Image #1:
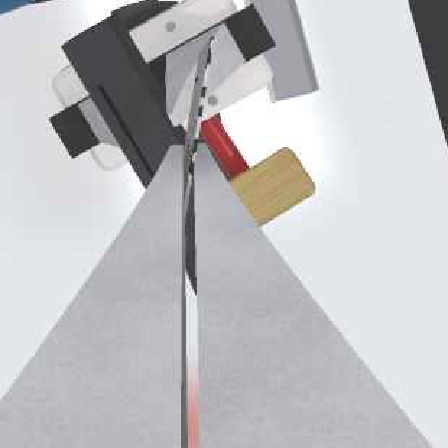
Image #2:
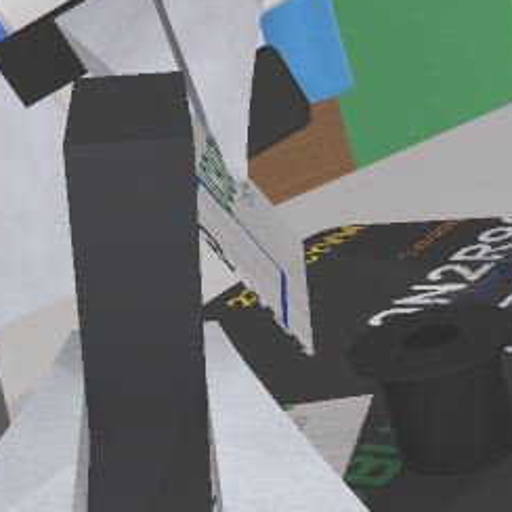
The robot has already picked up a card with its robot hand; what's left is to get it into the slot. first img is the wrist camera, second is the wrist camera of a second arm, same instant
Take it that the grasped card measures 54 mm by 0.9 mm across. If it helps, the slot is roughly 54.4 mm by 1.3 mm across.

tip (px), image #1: [186, 139]
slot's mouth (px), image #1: [140, 154]
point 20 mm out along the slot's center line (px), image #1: [136, 170]
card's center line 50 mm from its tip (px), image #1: [189, 150]
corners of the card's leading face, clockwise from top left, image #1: [198, 59], [200, 59], [175, 219], [172, 219]
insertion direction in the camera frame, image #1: [0.02, -0.18, 0.98]
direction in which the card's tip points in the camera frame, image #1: [0.00, -0.01, 1.00]
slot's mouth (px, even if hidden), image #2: [119, 290]
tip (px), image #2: [216, 250]
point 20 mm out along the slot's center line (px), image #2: [119, 245]
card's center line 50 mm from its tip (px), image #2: [225, 191]
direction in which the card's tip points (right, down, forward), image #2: [-0.12, 0.25, -0.96]
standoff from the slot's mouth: 14 mm
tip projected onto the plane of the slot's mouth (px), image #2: [221, 282]
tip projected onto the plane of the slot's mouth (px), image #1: [187, 130]
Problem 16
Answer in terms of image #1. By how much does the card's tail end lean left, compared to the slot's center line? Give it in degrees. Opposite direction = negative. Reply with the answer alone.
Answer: -1
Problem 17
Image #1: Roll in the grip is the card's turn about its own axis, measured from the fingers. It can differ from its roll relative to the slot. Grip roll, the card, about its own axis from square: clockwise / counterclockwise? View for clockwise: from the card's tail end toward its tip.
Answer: clockwise
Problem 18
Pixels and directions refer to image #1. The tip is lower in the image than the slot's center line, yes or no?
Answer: no
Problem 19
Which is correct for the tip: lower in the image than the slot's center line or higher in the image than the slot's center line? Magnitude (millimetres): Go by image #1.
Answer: higher, 9 mm
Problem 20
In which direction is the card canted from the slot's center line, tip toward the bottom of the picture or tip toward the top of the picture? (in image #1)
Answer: down
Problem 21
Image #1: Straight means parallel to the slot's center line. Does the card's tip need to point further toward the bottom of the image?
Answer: No
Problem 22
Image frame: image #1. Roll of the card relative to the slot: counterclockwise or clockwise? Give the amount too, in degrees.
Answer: clockwise, 38°
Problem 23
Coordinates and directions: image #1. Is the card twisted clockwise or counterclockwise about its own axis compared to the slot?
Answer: clockwise
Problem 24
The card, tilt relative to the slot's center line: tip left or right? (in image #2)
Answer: left
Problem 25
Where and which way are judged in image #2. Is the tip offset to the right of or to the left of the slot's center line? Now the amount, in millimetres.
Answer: right, 18 mm
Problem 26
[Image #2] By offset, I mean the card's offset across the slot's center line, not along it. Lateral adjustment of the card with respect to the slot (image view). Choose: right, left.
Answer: Left
